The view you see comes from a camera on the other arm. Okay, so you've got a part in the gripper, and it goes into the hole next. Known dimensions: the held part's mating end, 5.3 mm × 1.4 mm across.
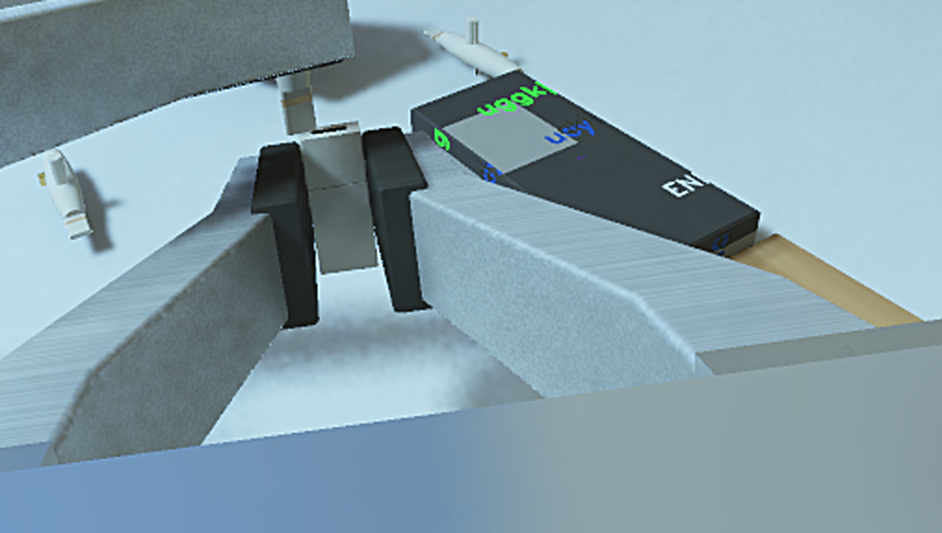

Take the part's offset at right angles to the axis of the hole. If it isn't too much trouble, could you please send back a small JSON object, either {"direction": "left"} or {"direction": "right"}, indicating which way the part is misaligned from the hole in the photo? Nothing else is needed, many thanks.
{"direction": "left"}

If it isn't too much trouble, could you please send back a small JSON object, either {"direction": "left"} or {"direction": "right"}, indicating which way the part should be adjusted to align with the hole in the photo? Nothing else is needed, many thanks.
{"direction": "right"}

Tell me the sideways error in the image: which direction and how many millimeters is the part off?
Left, 4.4 mm

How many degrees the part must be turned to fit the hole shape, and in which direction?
19° clockwise

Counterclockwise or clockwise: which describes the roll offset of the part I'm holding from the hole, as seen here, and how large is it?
Counterclockwise, 19°.
